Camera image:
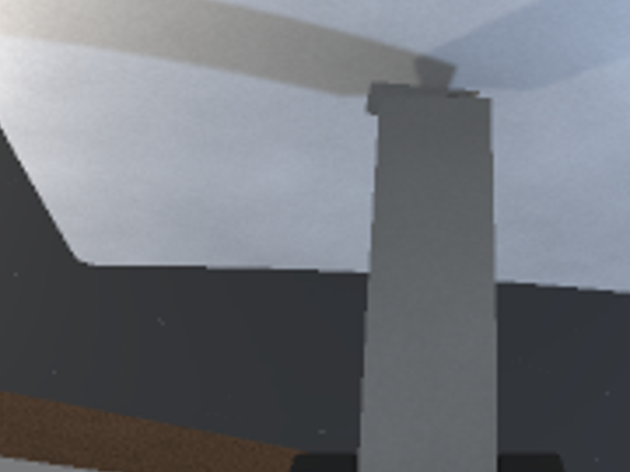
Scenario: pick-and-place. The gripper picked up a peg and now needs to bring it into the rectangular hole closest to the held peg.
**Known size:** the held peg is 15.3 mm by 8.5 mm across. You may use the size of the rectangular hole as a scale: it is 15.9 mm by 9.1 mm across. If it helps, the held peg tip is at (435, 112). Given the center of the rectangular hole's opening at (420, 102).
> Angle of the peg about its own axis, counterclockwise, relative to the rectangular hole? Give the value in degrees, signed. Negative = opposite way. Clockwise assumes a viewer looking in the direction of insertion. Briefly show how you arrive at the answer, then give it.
Across its tip, its midline runs from (386, 112) to (483, 113)
Matched to the rectangular hole, that would run from (387, 107) to (482, 118)
So it's rolled about 9° counterclockwise
Answer: +9
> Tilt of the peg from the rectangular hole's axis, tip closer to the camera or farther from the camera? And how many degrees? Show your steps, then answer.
If it were straight, the peg would be seen about 58° from end-on
It's seen about 48° from end-on
Its rear end leans 58 - 48 = 10° closer to the camera, so its tip points farther from the camera
Answer: 10 degrees farther
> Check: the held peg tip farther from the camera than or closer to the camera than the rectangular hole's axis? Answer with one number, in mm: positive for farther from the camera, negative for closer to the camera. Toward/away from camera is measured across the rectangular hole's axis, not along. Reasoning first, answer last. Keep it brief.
Tip at (435, 112), rectangular hole at (420, 102)
Gap along the axis ≈ 4.2 mm
Pushed straight in, it lands at (435, 89)
Its miss has a component of 13.5 px closer to the camera
Scale that way ≈ 3.64 px/mm
Offset = 13.5 / 3.64 = 3.7 mm
Answer: -3.7
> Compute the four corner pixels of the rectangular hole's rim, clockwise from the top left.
(370, 81), (479, 91), (467, 122), (364, 114)
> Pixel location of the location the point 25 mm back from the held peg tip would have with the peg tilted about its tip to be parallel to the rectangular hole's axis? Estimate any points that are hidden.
(435, 271)
